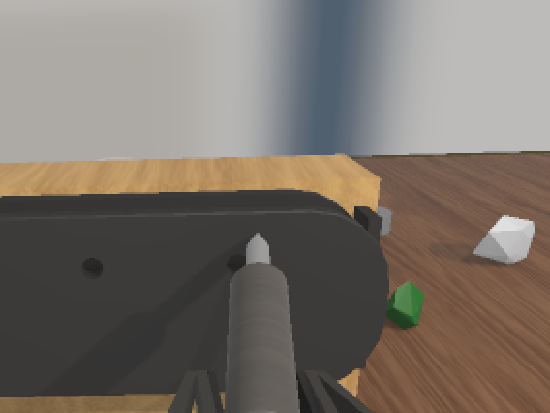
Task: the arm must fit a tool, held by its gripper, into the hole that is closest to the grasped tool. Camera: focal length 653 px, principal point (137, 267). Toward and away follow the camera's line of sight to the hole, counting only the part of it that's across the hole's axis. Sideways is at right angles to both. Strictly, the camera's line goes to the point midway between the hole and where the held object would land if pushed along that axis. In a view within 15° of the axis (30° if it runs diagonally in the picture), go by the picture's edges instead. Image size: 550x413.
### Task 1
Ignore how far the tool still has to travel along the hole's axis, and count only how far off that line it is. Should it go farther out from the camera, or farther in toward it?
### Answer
Farther out from the camera, 4.8 mm.

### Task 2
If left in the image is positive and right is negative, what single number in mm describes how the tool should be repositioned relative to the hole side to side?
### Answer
+6.9 mm

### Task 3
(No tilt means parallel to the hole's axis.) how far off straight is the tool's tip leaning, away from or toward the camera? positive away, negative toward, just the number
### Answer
-2.4°

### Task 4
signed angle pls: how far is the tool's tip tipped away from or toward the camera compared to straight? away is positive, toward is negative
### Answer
-2.4°

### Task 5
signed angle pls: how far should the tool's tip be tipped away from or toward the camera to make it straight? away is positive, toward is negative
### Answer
+2.4°

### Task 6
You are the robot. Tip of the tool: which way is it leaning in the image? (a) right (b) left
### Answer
a
